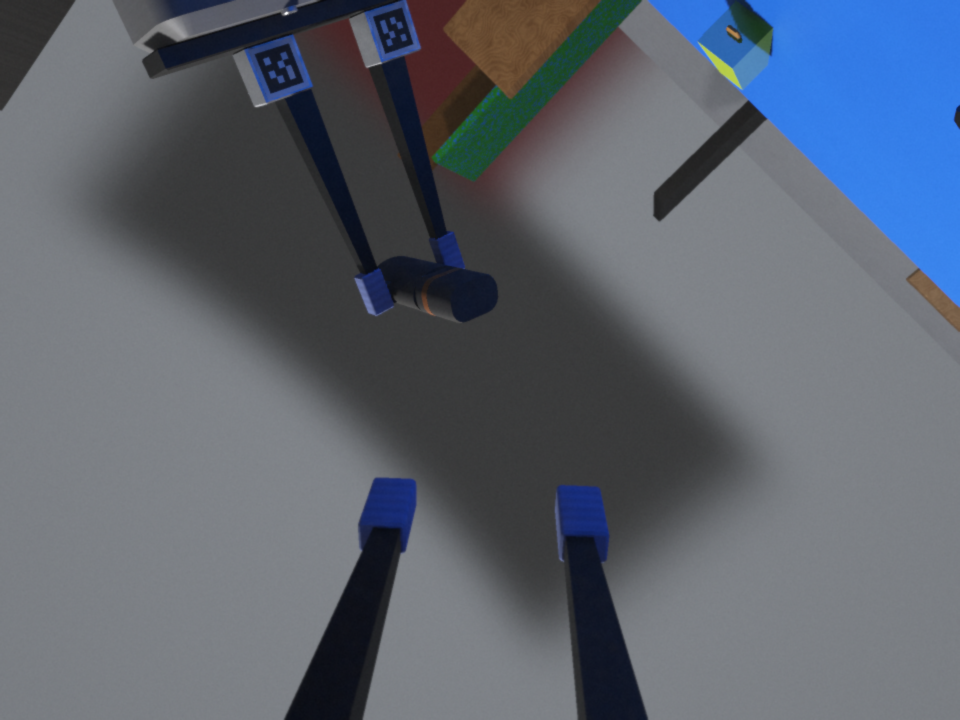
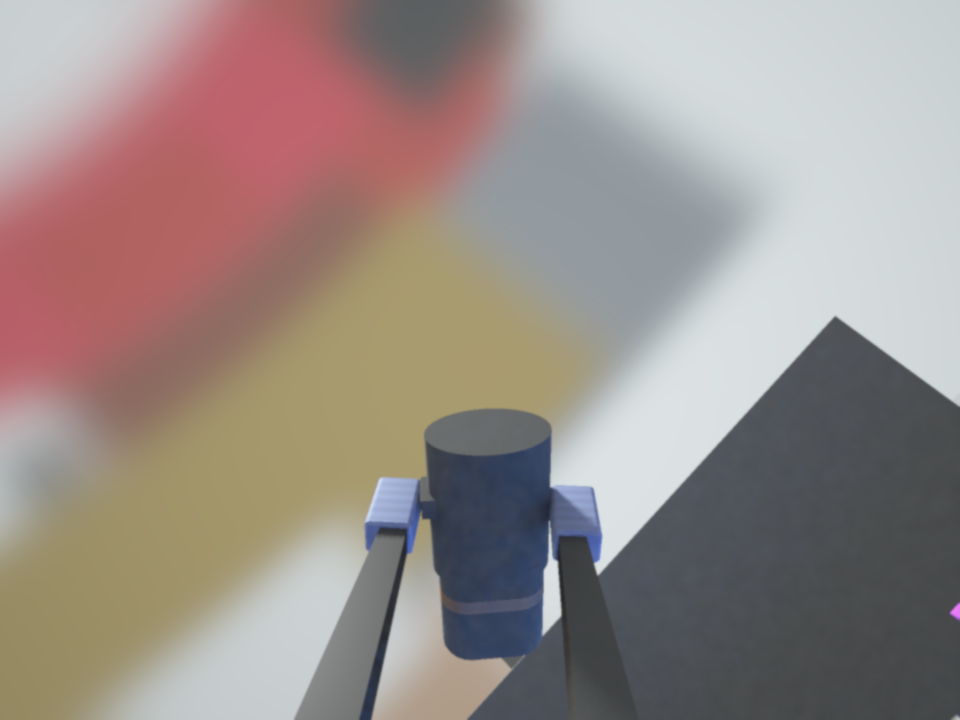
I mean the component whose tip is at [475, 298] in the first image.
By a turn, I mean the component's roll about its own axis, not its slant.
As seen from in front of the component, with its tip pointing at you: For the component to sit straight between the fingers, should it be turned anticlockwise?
yes

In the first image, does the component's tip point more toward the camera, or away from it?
toward

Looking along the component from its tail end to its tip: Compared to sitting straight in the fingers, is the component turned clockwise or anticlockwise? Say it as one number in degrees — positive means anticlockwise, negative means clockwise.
8

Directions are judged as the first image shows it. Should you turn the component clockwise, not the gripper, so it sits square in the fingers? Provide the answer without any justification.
no

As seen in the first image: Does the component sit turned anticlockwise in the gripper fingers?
no

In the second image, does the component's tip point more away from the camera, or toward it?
away
